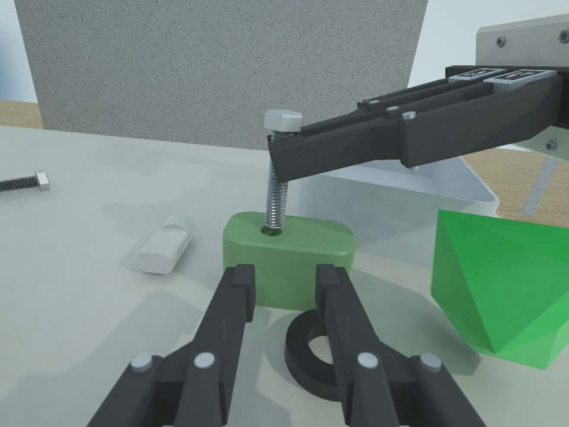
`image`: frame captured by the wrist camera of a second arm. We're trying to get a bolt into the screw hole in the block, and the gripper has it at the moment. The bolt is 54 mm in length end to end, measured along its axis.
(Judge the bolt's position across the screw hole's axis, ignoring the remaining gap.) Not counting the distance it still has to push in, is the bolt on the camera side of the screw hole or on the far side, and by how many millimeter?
On the far side, 3.4 mm.
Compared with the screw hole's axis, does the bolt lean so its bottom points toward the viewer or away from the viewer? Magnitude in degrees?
0°
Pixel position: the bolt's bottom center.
(274, 224)
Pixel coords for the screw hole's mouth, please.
(271, 230)
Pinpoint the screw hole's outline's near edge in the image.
(270, 236)
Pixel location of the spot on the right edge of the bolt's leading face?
(283, 225)
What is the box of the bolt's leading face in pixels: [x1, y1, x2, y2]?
[265, 220, 283, 228]
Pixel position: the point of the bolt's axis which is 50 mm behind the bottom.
(283, 122)
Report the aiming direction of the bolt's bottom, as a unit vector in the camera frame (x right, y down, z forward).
[-0.09, 0.90, 0.43]
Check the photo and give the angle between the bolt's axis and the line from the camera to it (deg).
63°
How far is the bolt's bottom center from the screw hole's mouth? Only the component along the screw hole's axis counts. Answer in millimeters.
1.9 mm
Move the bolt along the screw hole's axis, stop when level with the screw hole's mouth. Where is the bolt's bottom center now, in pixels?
(274, 227)
